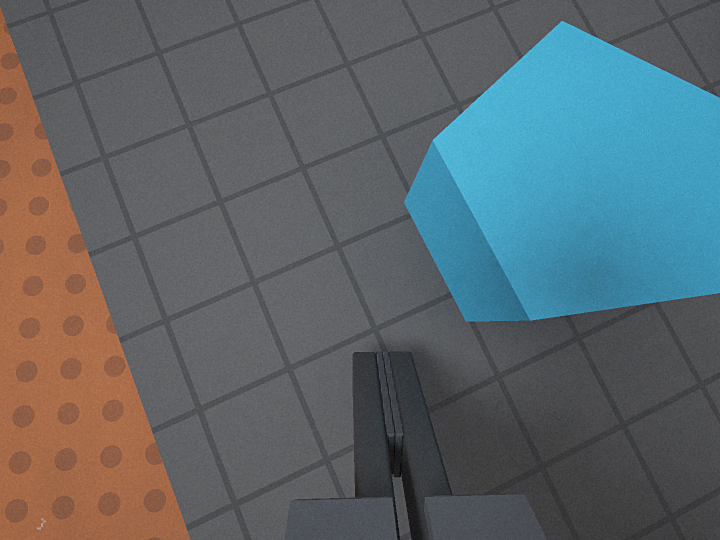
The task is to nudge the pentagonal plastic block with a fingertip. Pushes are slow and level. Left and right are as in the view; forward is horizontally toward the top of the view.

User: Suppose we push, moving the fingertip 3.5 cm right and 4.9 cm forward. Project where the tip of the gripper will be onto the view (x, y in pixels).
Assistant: (489, 210)

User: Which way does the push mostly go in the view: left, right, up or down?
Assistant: up

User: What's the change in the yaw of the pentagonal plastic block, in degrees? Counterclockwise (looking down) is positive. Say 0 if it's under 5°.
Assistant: -14
